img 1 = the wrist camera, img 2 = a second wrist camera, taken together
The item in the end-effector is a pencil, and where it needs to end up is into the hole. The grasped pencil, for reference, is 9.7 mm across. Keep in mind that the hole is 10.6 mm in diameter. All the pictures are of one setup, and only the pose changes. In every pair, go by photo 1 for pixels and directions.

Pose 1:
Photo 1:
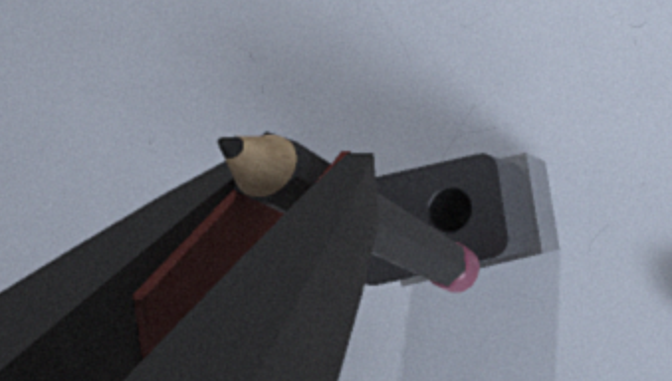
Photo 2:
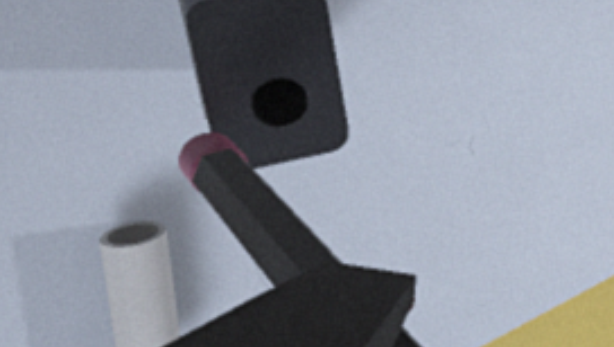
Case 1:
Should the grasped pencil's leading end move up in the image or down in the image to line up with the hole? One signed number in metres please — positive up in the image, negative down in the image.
+0.0134

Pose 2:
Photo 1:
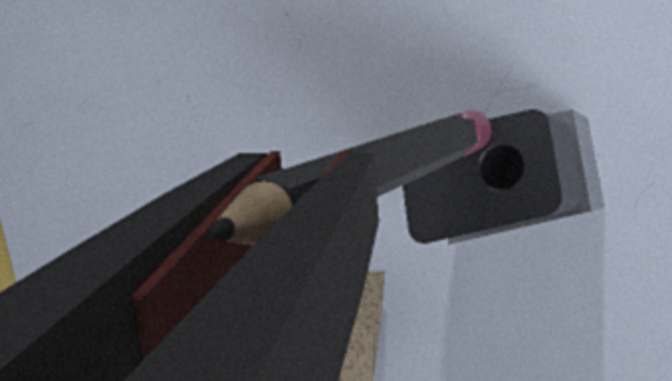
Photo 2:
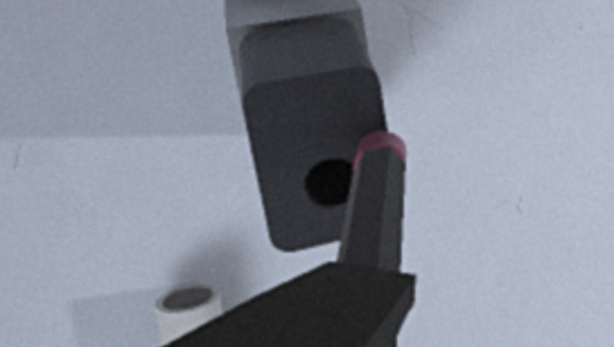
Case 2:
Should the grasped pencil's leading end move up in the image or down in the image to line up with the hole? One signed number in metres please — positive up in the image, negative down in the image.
-0.0086

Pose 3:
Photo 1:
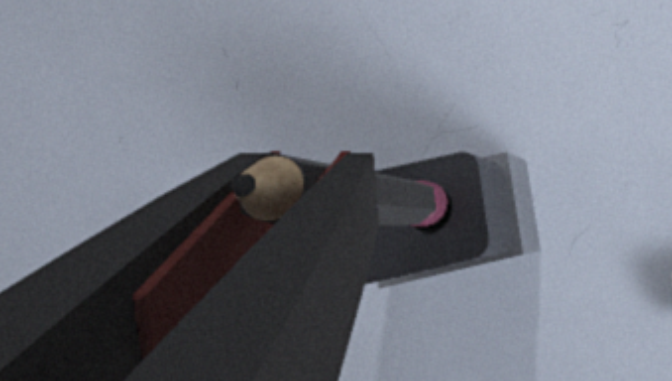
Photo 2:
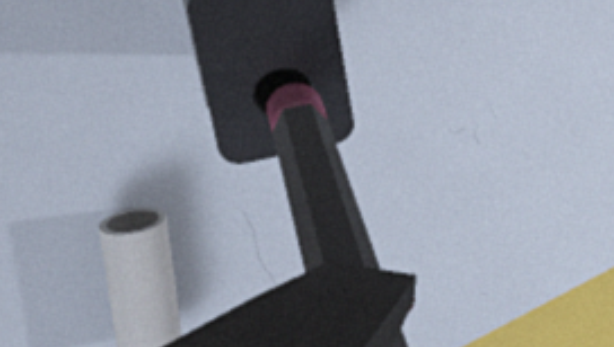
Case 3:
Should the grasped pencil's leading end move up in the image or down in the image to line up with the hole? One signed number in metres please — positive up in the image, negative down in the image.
-0.0014
